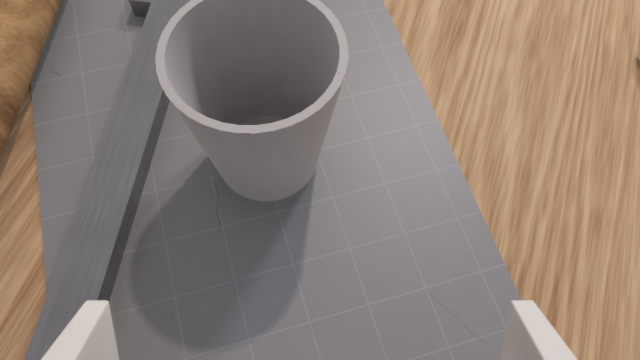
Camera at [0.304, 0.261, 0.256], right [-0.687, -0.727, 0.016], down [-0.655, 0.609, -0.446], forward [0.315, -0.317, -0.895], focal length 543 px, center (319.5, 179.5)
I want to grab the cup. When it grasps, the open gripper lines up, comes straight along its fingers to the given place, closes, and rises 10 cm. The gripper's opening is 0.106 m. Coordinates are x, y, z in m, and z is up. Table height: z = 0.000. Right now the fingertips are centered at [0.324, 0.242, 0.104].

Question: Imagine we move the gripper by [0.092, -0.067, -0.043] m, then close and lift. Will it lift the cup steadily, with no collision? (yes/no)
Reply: yes

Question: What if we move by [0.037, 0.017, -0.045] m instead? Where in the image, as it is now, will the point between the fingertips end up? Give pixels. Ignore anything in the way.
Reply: [206, 316]

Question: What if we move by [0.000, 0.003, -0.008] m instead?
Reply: [302, 349]

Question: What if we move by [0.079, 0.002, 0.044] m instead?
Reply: [86, 68]

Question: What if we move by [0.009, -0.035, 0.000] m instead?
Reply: [376, 233]
